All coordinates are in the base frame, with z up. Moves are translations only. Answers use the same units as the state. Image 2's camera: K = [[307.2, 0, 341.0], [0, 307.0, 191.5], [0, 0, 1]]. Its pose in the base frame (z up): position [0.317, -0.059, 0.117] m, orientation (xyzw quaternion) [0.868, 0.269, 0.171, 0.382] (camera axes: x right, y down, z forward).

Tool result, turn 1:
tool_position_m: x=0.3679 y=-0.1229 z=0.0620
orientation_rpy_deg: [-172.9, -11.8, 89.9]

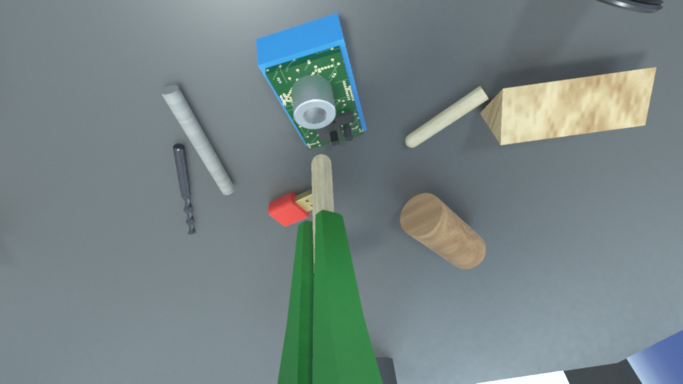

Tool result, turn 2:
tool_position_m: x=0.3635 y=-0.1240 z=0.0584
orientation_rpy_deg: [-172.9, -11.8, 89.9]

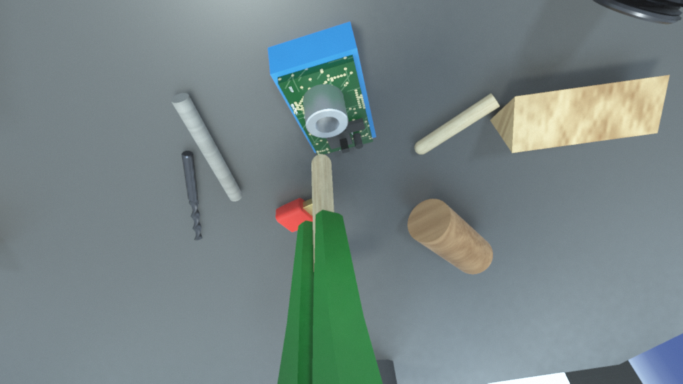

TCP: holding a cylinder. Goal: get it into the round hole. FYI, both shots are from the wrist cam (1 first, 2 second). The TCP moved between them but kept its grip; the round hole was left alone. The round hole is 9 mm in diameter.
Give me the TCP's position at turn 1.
x=0.3679 y=-0.1229 z=0.0620
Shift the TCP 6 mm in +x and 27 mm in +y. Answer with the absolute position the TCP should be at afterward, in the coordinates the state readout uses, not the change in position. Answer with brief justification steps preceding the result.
Now at x=0.3635 y=-0.1240 z=0.0584
Move by x=0.0060 y=0.0270 z=0.0000
x: 0.3635 + 0.0060 = 0.3695
y: -0.1240 + 0.0270 = -0.0970
z: 0.0584 + 0.0000 = 0.0584
Final answer: x=0.3695 y=-0.0970 z=0.0584
